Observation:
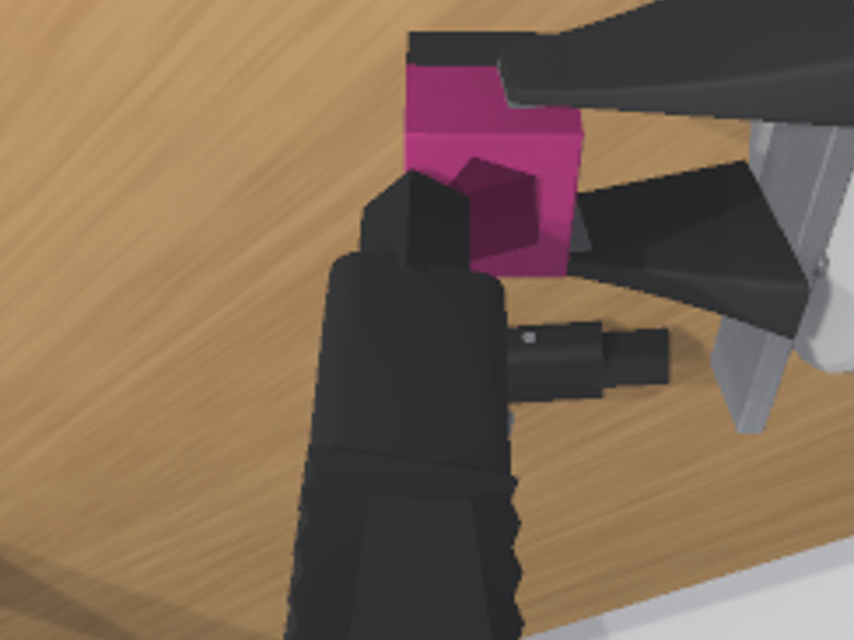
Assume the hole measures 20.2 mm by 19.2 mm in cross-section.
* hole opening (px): (489, 211)
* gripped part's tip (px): (418, 214)
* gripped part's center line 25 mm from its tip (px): (414, 318)
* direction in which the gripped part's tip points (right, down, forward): [0.03, -0.82, 0.57]
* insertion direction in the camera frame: [0.01, -0.78, 0.62]
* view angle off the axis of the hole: 33°
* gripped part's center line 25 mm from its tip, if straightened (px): (417, 309)
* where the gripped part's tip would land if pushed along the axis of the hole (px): (418, 212)
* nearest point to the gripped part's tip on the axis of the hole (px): (489, 214)

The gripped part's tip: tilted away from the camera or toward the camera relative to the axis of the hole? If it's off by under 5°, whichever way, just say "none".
none

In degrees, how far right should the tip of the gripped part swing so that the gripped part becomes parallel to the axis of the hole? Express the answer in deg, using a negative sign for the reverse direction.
-1

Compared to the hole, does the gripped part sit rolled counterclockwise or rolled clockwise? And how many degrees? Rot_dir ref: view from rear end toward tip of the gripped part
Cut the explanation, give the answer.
11° clockwise

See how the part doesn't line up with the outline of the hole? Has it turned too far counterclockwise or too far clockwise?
clockwise
